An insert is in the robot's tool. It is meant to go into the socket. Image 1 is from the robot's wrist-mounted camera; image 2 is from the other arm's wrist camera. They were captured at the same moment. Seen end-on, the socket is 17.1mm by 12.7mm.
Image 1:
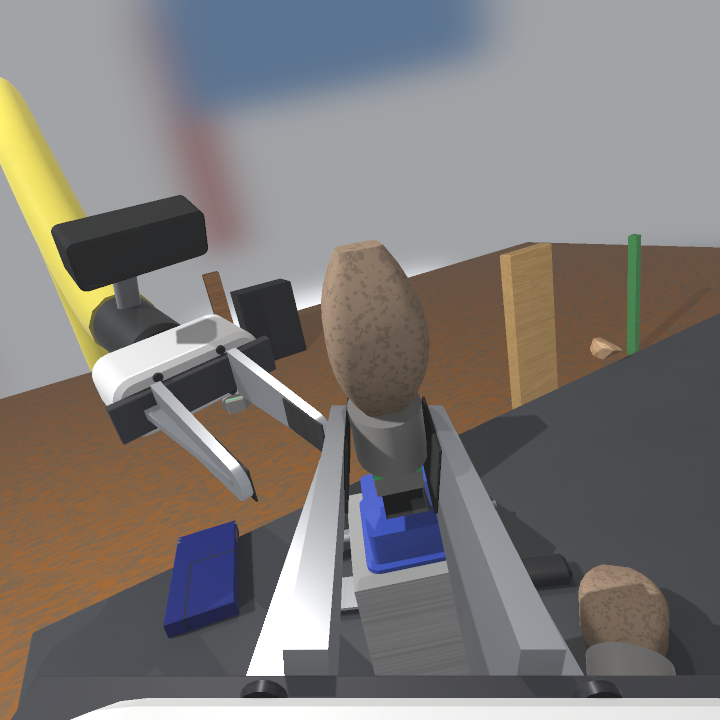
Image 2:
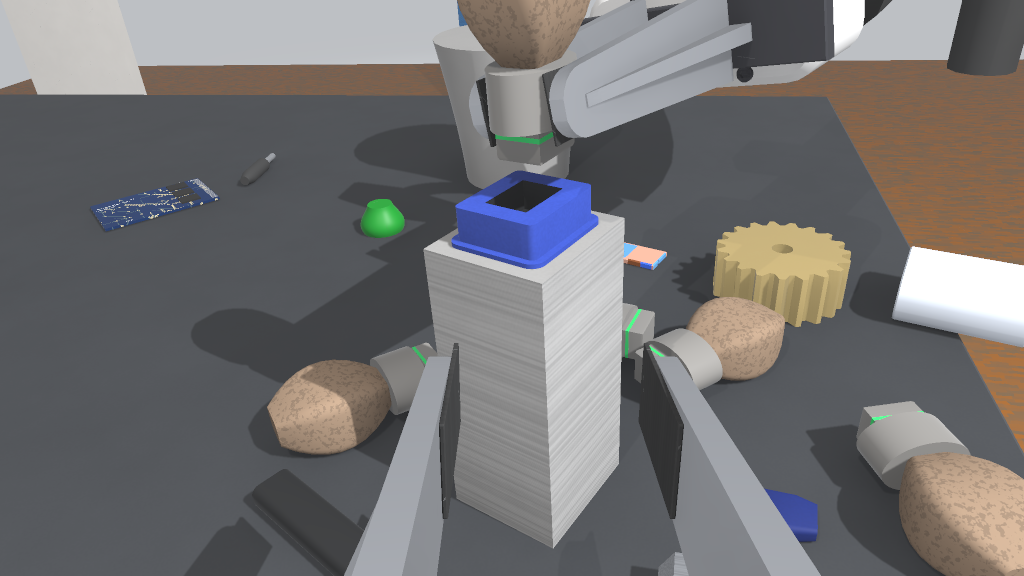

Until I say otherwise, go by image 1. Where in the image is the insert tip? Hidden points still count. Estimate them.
[395, 474]
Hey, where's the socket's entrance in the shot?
[404, 495]
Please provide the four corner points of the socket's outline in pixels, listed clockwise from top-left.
[379, 483], [419, 475], [432, 510], [386, 519]
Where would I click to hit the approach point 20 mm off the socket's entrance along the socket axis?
[393, 436]
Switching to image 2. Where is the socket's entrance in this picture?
[524, 195]
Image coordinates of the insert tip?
[536, 152]
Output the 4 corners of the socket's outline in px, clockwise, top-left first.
[484, 202], [522, 180], [563, 188], [526, 212]
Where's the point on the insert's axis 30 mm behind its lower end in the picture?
[529, 28]
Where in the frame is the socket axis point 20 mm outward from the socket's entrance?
[520, 119]
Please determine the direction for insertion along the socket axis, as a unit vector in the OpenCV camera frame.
[0.06, 0.86, 0.50]
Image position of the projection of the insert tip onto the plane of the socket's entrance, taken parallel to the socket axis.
[538, 191]
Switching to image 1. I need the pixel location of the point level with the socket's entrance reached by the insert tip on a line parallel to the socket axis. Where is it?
[401, 505]
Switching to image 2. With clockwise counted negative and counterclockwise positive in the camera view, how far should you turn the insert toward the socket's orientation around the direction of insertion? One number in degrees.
-2°
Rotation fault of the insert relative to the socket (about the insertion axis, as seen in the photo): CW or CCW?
CCW
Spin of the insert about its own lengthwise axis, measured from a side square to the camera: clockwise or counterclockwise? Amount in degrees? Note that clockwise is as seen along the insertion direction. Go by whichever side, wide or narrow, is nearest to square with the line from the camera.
Clockwise, 32 degrees
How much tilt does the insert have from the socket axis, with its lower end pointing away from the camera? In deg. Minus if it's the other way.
-1
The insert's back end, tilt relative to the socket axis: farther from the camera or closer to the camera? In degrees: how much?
Farther, 1 degree
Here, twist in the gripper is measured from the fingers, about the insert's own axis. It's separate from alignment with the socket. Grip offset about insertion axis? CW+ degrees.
-7°
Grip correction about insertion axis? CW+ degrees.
+7°
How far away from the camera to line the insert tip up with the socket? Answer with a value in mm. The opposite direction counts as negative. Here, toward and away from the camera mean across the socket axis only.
-2.5
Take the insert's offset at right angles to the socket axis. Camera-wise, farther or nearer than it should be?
Farther
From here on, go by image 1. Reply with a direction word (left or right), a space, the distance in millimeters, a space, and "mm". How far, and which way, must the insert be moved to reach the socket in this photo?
right 1.4 mm
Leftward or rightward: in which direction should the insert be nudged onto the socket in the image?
Rightward
